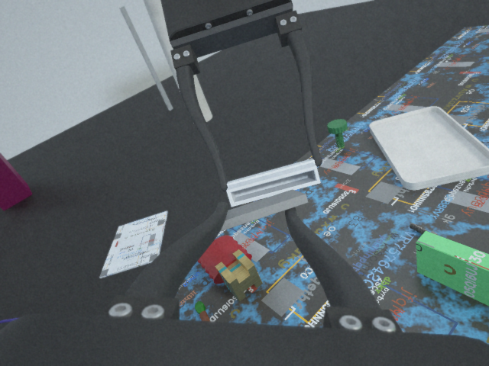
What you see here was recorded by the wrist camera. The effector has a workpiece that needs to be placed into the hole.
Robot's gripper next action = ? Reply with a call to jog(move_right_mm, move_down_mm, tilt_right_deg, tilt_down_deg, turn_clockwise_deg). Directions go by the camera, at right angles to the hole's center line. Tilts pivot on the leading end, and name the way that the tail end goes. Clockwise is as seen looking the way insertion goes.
jog(12.7, -12.5, -5, 9, 2)
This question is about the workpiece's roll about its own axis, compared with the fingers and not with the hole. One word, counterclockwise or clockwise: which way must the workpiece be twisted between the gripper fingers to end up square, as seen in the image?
clockwise
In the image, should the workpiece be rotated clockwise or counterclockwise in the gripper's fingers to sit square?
clockwise
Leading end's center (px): [254, 205]
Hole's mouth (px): [273, 186]
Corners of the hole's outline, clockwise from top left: [230, 192], [313, 170], [316, 180], [233, 202]
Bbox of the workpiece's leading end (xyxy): [213, 189, 294, 222]
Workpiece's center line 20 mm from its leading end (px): [256, 209]
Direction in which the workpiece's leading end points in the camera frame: [-0.05, -0.06, 1.00]
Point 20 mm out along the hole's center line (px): [273, 193]
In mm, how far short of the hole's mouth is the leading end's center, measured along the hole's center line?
Can't tell exactly from nearly end-on: roughly 0 to 11 mm. A look from the side would help.
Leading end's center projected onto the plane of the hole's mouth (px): [254, 204]
